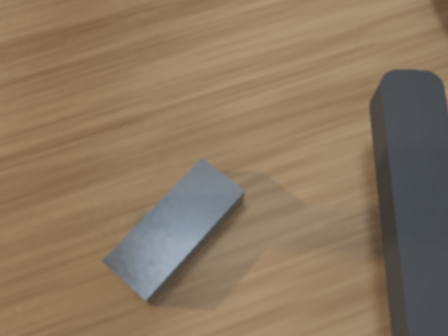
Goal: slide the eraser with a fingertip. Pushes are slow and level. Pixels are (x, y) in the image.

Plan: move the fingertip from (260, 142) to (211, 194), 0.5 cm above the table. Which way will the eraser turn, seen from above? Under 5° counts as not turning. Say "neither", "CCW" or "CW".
neither
